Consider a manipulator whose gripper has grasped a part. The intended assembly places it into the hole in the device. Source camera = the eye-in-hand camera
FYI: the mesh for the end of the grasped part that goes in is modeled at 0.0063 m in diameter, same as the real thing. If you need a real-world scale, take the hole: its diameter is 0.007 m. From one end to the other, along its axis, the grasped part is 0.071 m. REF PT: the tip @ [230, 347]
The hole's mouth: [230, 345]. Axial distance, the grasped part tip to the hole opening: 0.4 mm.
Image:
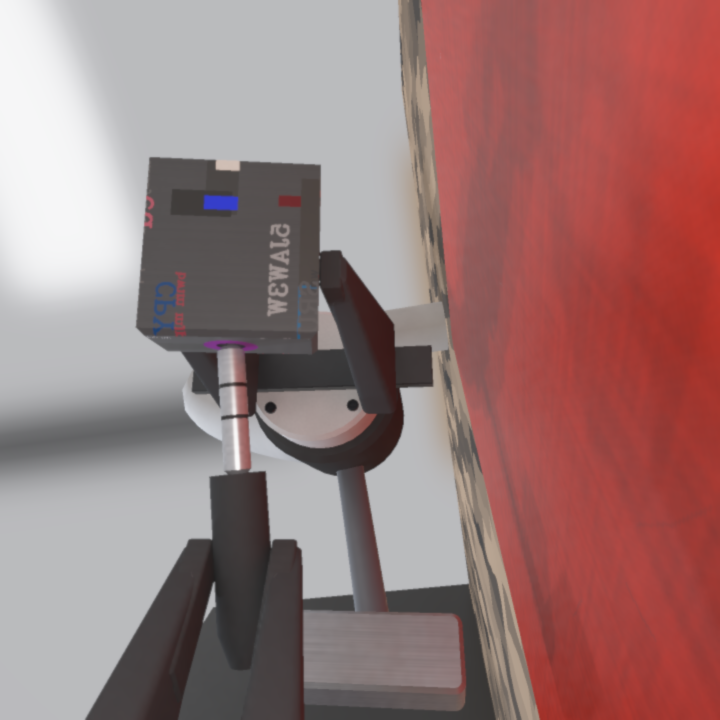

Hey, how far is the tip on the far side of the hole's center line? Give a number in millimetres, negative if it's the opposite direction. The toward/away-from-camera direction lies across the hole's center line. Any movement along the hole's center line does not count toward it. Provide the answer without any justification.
-0.2
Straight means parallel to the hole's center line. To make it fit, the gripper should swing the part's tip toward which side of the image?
Right
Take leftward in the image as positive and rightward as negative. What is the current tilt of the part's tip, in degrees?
6°
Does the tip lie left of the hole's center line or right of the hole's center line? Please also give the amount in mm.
0.0 mm
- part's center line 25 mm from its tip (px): [236, 451]
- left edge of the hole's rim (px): [216, 345]
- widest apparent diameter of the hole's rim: 30 px
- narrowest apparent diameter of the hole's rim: 5 px
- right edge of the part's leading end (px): [240, 346]
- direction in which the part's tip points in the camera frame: [-0.10, -0.98, 0.17]
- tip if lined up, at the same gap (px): [230, 347]
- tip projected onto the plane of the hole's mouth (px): [230, 345]
